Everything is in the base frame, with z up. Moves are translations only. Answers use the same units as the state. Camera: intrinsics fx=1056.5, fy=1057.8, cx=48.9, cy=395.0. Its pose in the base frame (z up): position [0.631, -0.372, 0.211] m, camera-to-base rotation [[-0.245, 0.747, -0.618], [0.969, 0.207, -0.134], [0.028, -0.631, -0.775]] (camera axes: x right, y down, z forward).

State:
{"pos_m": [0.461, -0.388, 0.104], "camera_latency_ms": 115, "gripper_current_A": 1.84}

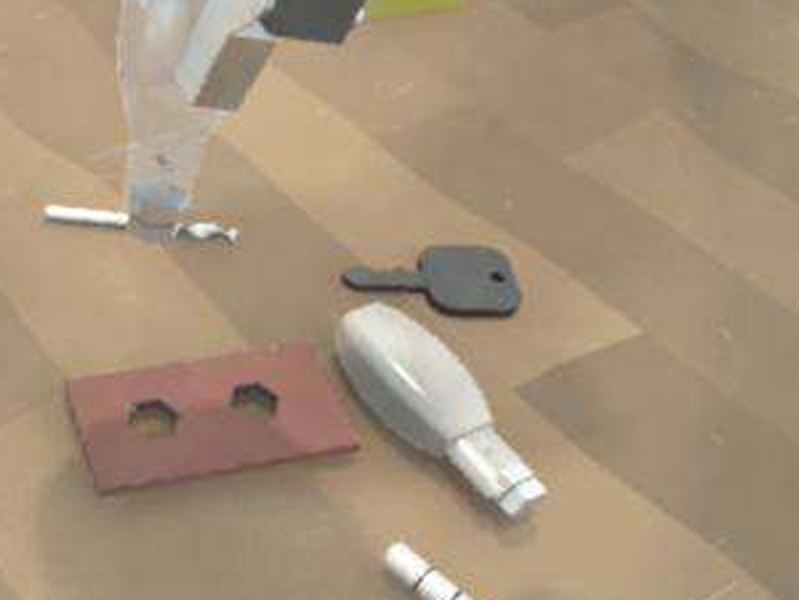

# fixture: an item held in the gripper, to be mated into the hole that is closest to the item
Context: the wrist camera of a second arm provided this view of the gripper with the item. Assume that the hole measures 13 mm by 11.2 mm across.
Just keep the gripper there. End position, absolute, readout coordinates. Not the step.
[0.461, -0.388, 0.104]
